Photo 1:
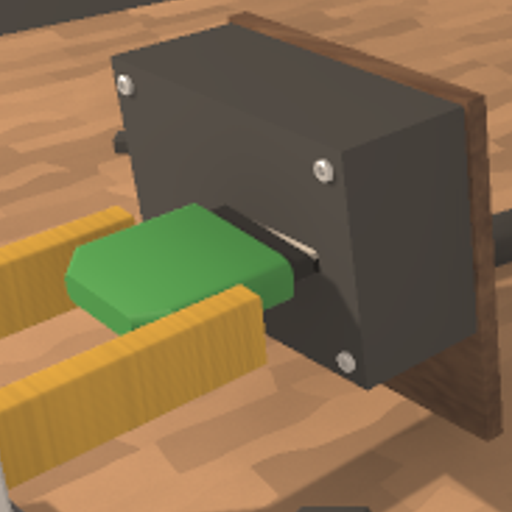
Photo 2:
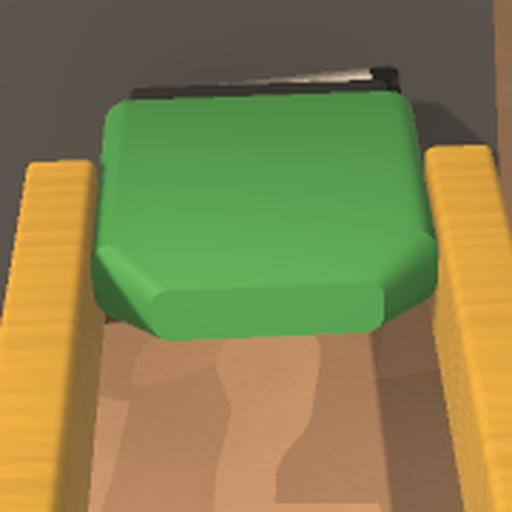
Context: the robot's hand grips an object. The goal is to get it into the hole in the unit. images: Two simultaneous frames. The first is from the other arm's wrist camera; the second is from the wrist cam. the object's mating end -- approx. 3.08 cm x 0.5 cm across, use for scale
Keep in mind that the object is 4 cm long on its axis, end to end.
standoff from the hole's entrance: 0 mm
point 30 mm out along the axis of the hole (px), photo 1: (149, 292)

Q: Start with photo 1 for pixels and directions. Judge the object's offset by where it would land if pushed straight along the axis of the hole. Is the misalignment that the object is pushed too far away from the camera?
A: Yes

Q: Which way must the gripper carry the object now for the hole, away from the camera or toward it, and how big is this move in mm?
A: Toward the camera, 1 mm.
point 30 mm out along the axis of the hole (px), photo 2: (278, 249)

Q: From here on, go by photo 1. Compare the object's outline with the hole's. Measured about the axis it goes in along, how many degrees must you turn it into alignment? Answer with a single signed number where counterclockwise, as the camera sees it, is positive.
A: +5 degrees
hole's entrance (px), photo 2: (270, 99)
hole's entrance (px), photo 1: (273, 240)

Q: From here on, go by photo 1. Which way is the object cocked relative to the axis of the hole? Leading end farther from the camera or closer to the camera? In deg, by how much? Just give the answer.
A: 0°
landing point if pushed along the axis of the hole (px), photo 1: (269, 238)
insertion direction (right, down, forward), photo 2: [-0.08, -0.61, 0.79]

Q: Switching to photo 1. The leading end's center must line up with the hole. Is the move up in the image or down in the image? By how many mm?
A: down, 1 mm
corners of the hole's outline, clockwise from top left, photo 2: (136, 93), (398, 64), (401, 104), (144, 133)
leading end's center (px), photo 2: (258, 100)
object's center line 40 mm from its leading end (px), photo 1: (99, 308)
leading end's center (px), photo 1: (268, 238)
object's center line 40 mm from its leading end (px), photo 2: (268, 310)
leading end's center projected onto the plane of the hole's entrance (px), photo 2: (258, 99)
